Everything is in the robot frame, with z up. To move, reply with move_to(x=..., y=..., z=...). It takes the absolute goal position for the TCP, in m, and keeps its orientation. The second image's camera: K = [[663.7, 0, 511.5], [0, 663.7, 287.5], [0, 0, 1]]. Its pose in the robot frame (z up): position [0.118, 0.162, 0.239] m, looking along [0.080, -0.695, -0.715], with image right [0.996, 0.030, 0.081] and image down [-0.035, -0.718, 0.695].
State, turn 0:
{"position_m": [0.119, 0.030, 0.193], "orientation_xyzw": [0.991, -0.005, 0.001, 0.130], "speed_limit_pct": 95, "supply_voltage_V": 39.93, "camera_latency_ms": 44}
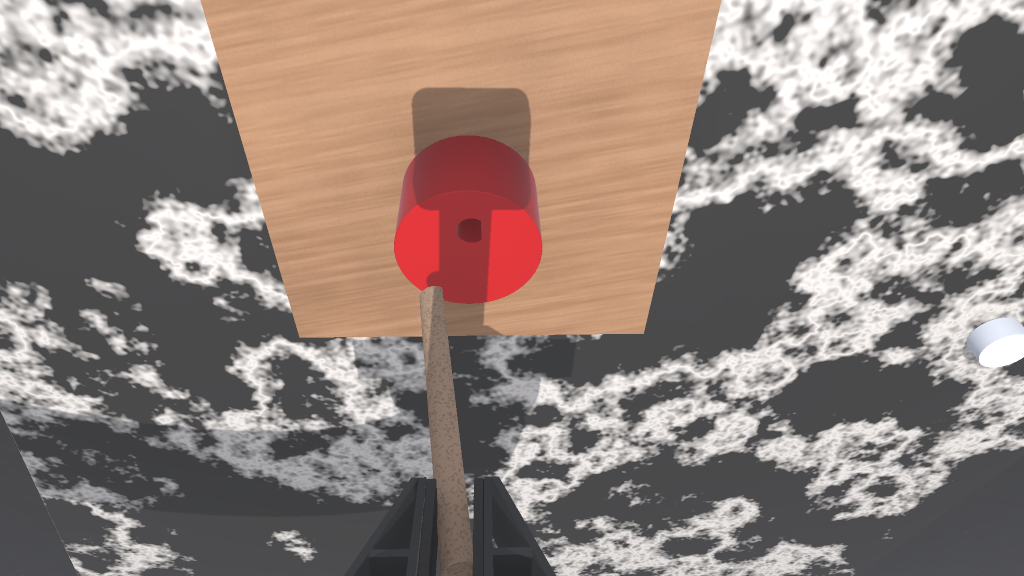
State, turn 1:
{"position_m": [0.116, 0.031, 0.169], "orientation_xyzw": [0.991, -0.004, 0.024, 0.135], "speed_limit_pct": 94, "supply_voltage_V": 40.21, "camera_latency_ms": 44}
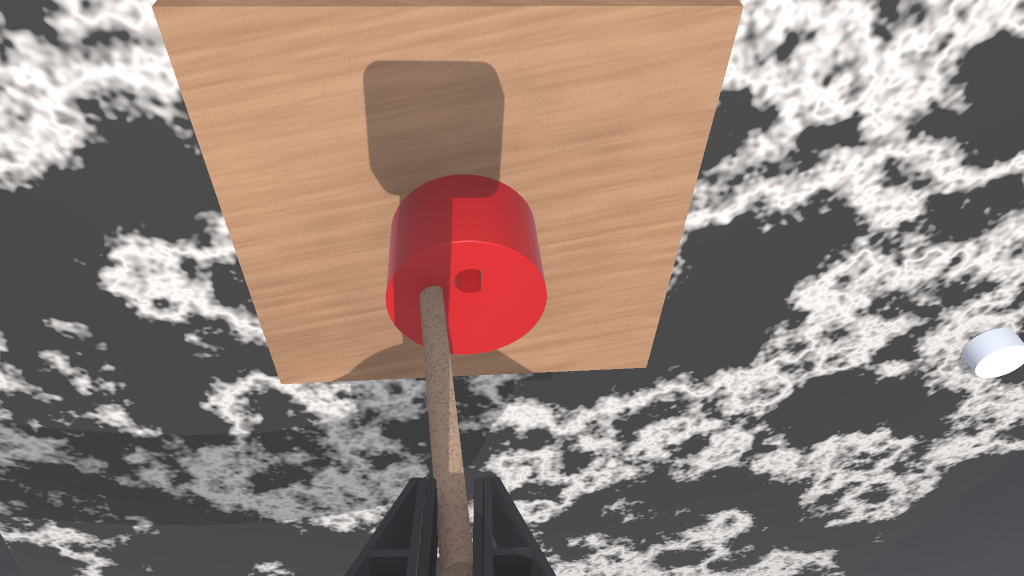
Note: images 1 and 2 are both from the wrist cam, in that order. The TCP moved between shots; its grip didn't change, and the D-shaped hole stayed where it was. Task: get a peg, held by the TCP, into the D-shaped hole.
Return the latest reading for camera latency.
44 ms

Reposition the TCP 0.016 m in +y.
move_to(x=0.116, y=0.047, z=0.169)

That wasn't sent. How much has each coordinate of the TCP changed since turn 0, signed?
[-0.003, 0.001, -0.024]
